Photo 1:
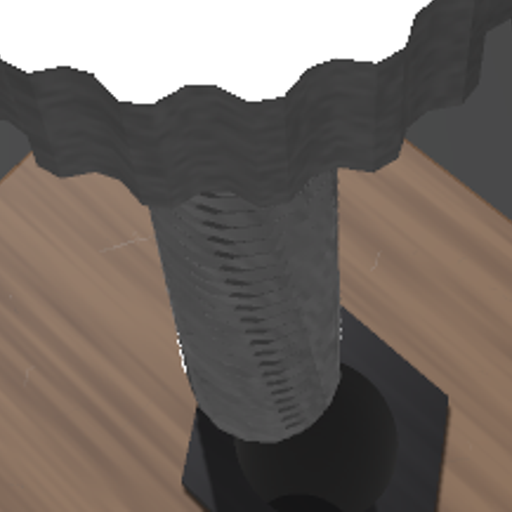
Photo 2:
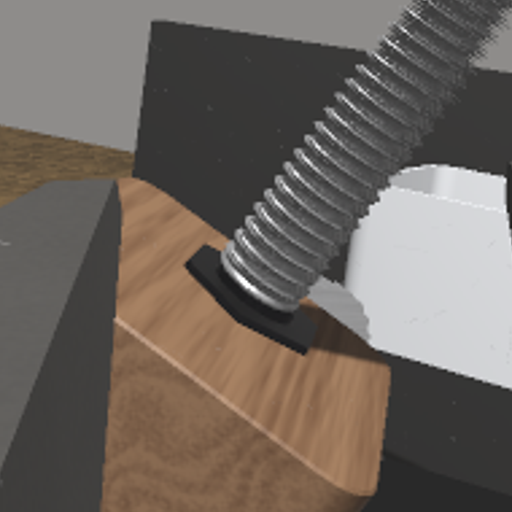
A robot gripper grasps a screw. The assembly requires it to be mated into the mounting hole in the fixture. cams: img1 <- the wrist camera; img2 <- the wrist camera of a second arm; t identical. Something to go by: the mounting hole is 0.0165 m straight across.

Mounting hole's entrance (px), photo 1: (315, 438)
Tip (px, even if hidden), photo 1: (262, 365)
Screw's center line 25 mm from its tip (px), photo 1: (251, 274)
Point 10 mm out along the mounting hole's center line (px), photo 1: (318, 410)
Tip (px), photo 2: (257, 282)
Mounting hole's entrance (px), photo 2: (254, 293)
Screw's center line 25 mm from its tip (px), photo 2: (346, 162)
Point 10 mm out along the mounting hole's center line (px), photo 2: (288, 248)
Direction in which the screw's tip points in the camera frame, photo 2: [-0.56, 0.79, 0.25]
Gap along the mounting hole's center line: 4.1 mm
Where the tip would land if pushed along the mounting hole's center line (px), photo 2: (243, 301)
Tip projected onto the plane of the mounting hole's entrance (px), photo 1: (262, 377)
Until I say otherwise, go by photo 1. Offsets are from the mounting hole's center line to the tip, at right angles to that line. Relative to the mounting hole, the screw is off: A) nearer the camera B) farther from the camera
B
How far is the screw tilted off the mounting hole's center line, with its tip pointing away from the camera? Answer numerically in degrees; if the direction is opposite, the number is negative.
-1.3
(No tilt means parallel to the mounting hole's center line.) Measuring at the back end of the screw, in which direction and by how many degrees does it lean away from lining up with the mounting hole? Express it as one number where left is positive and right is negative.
+2.5°
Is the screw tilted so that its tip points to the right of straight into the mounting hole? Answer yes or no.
yes
